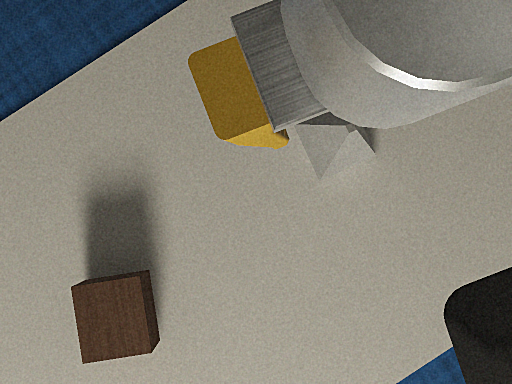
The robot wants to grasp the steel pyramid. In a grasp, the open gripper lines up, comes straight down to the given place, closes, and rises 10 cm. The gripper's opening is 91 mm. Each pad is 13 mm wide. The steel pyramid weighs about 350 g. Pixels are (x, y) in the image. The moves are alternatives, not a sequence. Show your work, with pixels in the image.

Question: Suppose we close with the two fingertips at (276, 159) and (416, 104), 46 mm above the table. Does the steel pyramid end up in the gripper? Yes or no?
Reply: Way in: clear.
The fingers overlap it by 19 mm from their tips.
Width at the pads: 15 mm
Once gripped, the pads press on it about 15° from head-on.
Weight: about 350 g
Center of mass: (338, 136), 0 mm horizontally from the middle of where it's gripped
The pads can hold that.
Answer: Yes

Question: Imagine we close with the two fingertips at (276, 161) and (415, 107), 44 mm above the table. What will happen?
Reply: Way in: clear.
The fingers overlap it by 21 mm from their tips.
Width at the pads: 17 mm
Once gripped, the pads press on it about 15° from head-on.
Weight: about 350 g
Center of mass: (338, 136), 2 mm horizontally from the middle of where it's gripped
The pads can hold that.
Answer: It's held firmly, and lifts cleanly.
